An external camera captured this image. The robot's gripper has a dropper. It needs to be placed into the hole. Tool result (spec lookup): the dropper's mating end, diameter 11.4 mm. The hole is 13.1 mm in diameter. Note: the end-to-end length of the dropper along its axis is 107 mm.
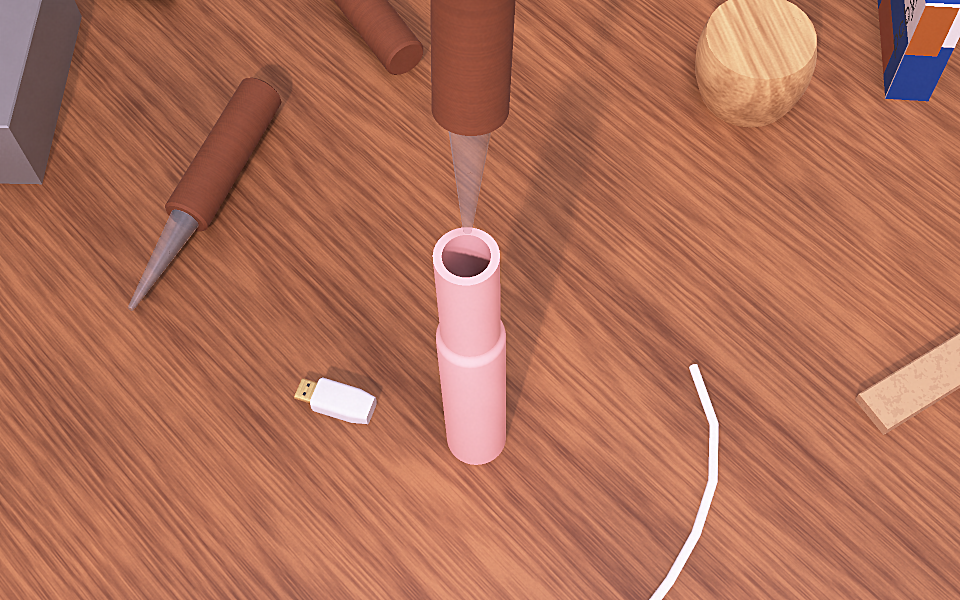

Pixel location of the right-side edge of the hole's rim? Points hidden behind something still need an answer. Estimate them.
(490, 254)
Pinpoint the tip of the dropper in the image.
(467, 230)
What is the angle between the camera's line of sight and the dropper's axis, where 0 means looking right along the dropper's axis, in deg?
41°
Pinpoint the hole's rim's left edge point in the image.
(441, 257)
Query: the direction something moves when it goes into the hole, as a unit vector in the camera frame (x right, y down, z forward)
[0.02, 0.47, 0.88]
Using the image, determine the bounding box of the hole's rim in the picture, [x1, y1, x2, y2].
[441, 234, 490, 277]
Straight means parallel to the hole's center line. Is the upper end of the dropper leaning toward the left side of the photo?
No
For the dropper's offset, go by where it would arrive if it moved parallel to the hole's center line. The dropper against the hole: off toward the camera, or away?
away
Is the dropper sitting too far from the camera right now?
Yes
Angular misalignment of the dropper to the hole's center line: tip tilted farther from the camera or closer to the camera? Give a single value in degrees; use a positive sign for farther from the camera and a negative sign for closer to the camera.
-10
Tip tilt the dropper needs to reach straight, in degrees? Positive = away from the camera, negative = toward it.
+10°
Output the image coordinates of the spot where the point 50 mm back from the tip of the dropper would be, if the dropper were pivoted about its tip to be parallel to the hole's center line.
(461, 114)
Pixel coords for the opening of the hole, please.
(466, 256)
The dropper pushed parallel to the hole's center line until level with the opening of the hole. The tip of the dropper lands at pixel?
(468, 249)
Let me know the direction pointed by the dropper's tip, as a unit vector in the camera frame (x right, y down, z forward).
[-0.02, 0.61, 0.79]
